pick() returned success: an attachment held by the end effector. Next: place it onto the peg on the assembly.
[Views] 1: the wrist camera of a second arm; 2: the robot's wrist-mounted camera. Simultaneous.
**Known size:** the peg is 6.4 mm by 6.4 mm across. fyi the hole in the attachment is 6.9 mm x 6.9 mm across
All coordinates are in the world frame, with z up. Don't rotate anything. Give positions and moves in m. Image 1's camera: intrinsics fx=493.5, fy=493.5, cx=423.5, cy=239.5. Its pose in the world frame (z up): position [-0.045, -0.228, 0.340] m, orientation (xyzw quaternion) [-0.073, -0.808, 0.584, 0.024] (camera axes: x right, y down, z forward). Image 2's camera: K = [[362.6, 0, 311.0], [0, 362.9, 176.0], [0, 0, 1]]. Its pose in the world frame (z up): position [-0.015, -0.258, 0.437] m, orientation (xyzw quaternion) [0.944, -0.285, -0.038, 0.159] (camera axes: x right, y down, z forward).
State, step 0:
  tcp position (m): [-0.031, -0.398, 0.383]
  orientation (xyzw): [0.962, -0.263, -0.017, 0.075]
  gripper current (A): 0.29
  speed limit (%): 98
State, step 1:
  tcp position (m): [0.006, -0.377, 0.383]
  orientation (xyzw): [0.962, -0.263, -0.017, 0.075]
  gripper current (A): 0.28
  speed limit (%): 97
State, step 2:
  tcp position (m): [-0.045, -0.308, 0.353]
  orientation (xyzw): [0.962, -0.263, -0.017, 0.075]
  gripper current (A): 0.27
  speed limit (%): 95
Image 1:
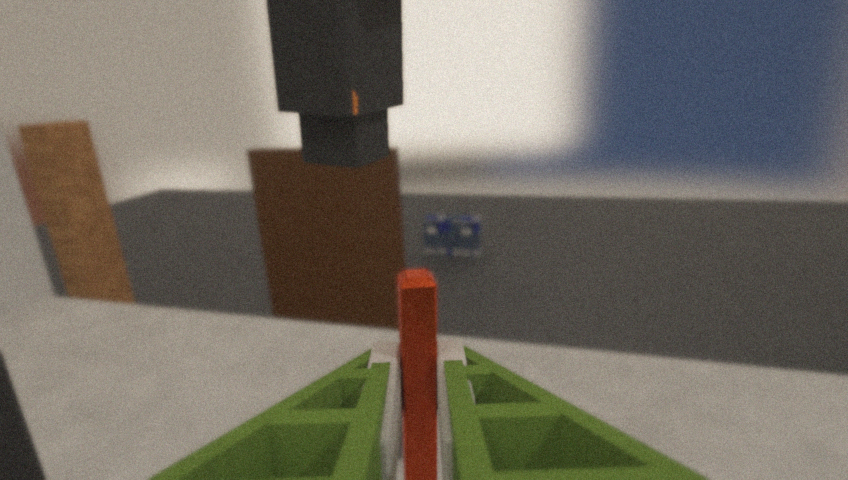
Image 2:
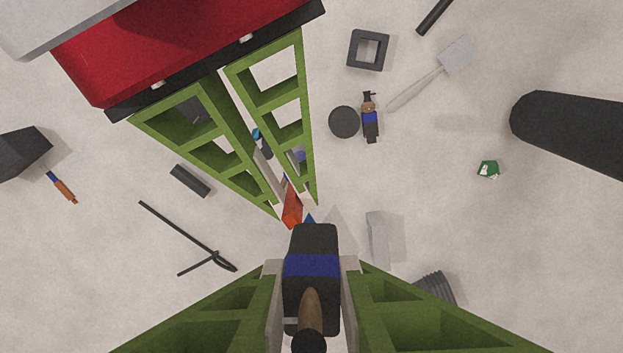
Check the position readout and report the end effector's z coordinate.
0.353
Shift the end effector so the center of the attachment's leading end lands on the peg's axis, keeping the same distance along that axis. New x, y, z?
[-0.056, -0.307, 0.353]
